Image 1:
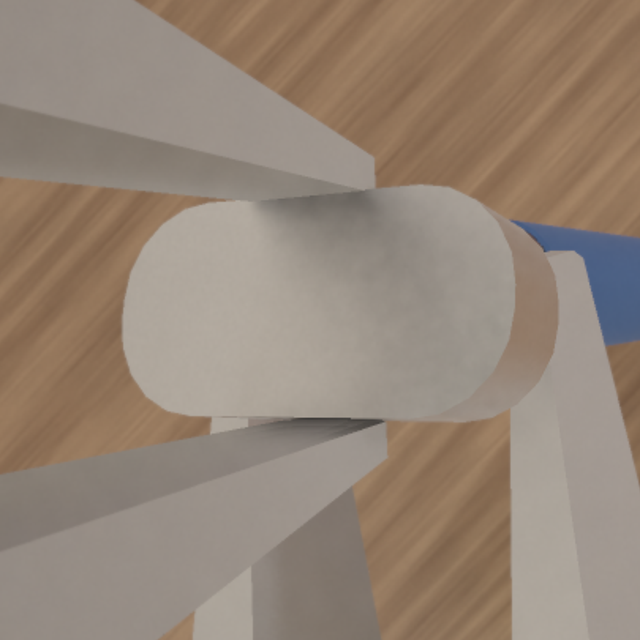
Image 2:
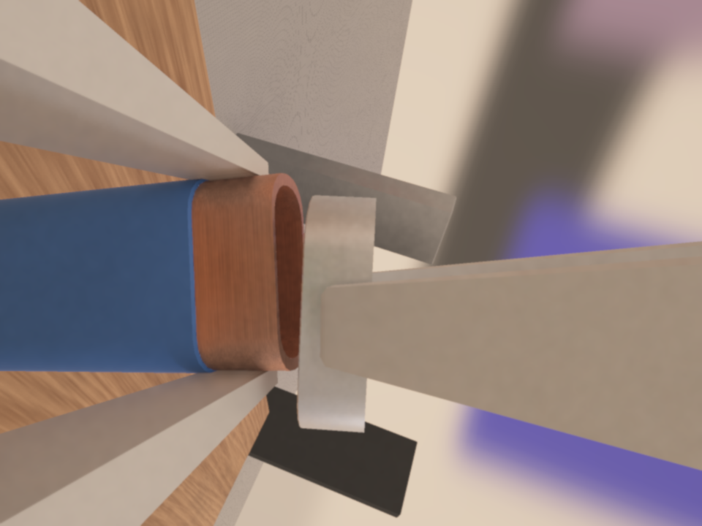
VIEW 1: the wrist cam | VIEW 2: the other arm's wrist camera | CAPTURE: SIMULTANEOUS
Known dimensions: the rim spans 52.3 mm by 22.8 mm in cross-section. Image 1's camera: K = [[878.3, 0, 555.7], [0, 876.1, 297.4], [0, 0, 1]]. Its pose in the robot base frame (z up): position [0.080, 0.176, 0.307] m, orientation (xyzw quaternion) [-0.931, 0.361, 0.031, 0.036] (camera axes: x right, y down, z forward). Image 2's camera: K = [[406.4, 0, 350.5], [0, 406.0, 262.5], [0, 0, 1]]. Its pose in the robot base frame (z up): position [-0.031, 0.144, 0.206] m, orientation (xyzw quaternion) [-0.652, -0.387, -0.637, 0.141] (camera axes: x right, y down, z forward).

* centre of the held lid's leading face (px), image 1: (367, 319)
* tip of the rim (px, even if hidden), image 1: (338, 290)
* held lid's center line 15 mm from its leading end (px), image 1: (304, 303)
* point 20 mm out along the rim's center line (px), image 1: (239, 291)
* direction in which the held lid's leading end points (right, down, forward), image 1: [0.33, 0.16, 0.93]
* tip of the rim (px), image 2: (291, 271)
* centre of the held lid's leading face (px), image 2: (309, 310)
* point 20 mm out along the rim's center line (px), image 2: (364, 267)
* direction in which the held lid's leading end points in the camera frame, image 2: [-1.00, -0.05, 0.05]
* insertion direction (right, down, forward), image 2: [-0.97, 0.05, 0.22]
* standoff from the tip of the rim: 5.9 mm
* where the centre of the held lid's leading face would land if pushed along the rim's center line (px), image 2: (288, 310)
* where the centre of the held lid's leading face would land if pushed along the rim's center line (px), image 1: (392, 318)
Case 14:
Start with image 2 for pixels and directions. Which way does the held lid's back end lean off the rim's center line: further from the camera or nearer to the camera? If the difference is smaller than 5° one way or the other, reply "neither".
further
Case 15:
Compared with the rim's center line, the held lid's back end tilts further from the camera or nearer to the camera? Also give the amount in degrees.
further, 10°
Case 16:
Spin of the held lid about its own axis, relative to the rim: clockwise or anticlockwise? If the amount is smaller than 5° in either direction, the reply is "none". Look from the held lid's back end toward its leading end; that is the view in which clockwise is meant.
none
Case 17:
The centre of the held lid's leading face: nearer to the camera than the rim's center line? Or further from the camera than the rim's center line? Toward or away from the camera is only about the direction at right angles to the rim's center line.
nearer
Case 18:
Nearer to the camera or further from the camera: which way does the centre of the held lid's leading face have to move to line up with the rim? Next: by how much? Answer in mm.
further, 3.5 mm
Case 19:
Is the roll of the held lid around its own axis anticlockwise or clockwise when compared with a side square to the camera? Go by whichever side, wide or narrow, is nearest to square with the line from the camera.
anticlockwise
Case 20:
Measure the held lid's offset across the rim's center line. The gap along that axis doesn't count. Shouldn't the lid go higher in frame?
Yes
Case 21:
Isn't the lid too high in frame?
No
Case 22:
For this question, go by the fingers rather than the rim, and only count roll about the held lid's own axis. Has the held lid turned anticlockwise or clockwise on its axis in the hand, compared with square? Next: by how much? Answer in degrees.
clockwise, 1°
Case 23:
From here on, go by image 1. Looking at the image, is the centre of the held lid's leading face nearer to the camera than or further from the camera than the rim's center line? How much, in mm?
nearer, 10.0 mm
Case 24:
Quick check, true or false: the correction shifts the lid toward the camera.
False
